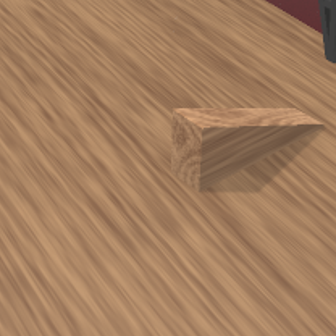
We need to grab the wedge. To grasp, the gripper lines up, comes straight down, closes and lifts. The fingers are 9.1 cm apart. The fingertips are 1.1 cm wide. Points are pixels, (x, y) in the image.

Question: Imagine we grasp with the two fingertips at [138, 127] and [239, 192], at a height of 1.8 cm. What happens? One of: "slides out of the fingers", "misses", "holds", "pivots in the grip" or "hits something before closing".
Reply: holds
